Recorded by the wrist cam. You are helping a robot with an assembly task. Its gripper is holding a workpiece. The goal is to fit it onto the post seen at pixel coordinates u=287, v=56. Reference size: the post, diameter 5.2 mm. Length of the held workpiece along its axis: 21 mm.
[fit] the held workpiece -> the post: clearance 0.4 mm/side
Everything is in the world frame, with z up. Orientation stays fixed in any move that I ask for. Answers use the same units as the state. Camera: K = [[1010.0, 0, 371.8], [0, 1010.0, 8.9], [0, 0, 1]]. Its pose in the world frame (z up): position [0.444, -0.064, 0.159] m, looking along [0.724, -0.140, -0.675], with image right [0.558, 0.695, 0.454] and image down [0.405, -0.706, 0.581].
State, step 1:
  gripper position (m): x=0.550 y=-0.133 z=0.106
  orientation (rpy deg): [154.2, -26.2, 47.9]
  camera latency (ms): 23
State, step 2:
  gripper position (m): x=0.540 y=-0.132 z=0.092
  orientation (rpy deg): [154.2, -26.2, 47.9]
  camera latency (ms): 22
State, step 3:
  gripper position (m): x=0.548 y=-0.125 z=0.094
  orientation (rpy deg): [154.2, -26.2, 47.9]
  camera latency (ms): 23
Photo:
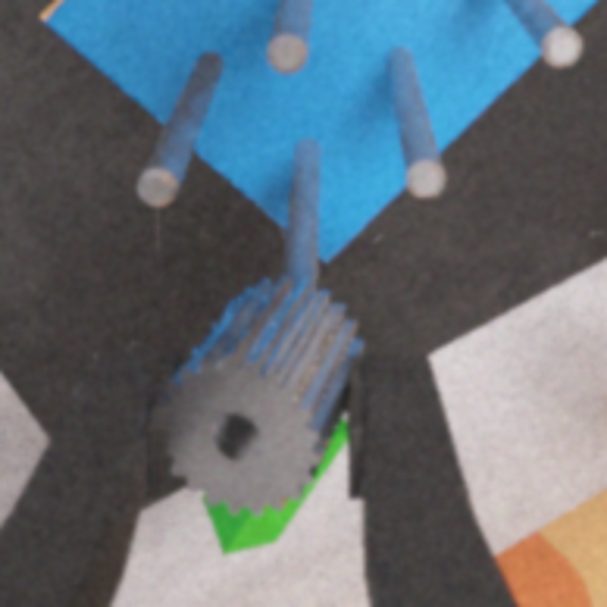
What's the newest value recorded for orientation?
[154.2, -26.2, 47.9]
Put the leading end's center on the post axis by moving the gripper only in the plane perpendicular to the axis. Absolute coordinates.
x=0.526 y=-0.098 z=0.078
